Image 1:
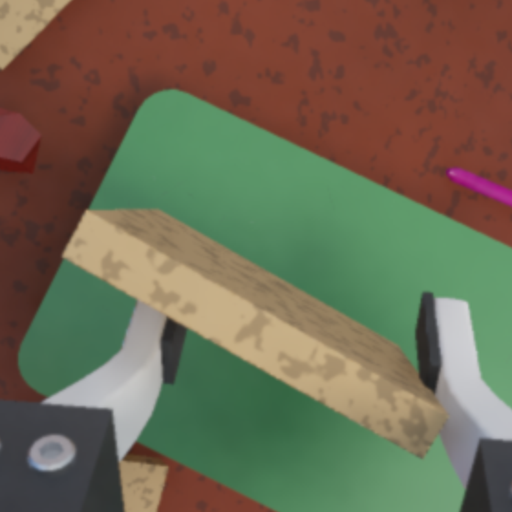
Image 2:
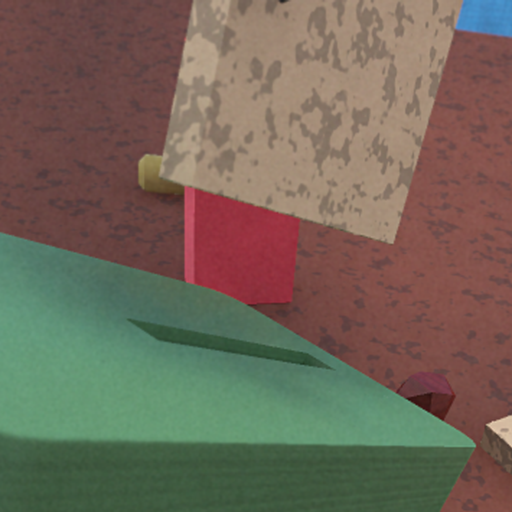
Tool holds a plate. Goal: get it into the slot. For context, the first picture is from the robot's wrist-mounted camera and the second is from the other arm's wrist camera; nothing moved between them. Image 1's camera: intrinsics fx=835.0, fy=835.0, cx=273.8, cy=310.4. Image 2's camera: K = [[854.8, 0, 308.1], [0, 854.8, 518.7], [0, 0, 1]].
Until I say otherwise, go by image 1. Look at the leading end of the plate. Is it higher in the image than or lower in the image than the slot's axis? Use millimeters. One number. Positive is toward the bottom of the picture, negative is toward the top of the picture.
0.6
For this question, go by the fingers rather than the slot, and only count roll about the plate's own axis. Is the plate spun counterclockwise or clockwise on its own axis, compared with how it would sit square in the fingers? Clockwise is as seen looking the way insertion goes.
clockwise
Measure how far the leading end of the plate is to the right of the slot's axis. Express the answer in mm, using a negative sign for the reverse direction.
5.9
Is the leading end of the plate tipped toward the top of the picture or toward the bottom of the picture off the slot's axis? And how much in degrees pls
up, 10.0 degrees
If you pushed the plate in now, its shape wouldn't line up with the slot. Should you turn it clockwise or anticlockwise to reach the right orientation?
Turn it anticlockwise.
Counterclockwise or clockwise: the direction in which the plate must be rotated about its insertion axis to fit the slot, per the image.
counterclockwise
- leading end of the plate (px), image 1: x=270, y=292
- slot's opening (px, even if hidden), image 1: x=245, y=298
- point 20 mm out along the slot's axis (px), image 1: x=238, y=290
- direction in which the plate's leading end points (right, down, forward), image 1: [0.03, -0.12, 0.99]
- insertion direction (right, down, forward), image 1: [0.03, 0.05, 1.00]
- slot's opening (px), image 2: x=245, y=347
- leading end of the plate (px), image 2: x=291, y=216
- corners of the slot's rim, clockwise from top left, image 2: x=123, y=317, x=307, y=353, x=336, y=370, x=158, y=340
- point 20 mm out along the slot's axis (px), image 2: x=294, y=234
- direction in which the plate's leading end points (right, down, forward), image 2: [-0.26, 0.91, 0.32]
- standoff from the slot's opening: 22.5 mm
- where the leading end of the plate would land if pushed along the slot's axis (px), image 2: x=234, y=349
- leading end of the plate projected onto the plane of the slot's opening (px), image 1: x=273, y=300
